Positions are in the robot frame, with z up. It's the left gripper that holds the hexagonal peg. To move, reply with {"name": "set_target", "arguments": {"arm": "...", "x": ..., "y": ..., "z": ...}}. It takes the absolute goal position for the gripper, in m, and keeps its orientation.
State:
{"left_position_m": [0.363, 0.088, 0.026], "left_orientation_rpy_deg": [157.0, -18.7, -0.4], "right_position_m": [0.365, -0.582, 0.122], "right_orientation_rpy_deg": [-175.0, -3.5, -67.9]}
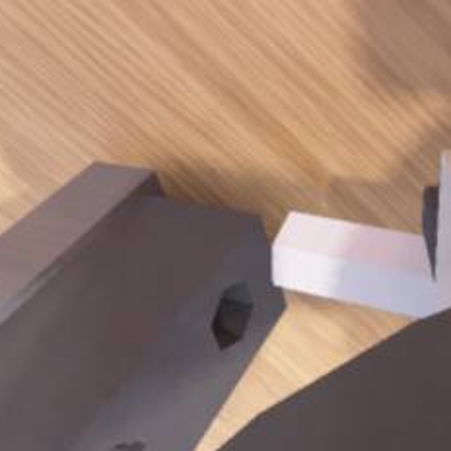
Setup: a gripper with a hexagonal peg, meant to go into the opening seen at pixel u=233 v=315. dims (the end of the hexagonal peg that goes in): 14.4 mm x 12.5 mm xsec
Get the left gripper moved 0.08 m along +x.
{"name": "set_target", "arguments": {"arm": "left", "x": 0.443, "y": 0.088, "z": 0.026}}
